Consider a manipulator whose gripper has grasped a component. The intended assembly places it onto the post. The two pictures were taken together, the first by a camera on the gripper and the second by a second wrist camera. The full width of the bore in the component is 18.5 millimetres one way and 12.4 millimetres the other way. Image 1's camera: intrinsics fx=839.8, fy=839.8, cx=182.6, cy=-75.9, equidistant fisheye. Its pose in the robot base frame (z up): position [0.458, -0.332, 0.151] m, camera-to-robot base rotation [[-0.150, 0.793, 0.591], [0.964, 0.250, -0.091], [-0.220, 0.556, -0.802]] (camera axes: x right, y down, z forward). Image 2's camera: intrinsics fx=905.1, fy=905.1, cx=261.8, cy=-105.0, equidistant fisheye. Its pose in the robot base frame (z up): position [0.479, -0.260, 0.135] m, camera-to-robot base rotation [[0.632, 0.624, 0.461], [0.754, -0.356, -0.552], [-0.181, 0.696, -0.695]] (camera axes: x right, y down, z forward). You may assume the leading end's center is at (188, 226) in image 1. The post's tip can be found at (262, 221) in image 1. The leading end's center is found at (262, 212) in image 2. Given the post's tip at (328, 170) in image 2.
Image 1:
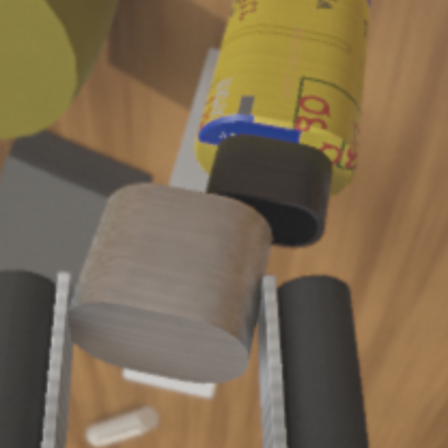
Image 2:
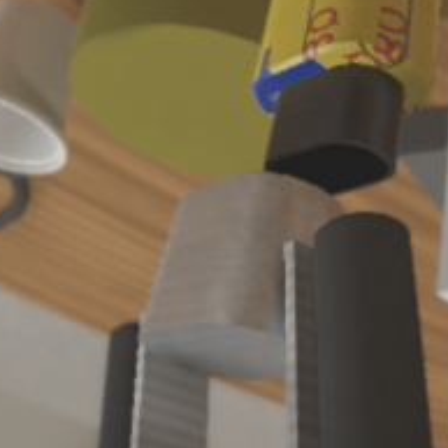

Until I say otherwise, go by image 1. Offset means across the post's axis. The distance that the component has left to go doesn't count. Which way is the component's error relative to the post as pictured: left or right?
Left
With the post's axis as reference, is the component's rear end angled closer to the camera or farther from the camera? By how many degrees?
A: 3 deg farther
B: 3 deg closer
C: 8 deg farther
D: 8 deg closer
B
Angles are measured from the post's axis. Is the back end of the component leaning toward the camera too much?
Yes
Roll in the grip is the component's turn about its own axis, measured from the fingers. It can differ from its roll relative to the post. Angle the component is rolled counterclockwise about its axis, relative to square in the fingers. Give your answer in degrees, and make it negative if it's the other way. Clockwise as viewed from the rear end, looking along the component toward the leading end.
-1
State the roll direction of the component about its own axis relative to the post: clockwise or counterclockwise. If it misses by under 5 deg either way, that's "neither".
neither
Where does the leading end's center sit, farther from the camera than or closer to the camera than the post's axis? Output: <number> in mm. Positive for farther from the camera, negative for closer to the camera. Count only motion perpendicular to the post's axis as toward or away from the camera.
0
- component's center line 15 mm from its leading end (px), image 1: (162, 321)
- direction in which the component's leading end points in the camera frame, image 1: [0.21, -0.51, 0.83]
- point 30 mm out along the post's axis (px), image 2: (283, 423)
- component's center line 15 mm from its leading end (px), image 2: (233, 326)
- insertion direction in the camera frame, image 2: [0.18, -0.70, 0.69]
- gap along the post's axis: 4 mm
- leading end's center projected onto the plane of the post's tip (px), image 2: (267, 185)
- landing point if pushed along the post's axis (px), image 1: (194, 204)
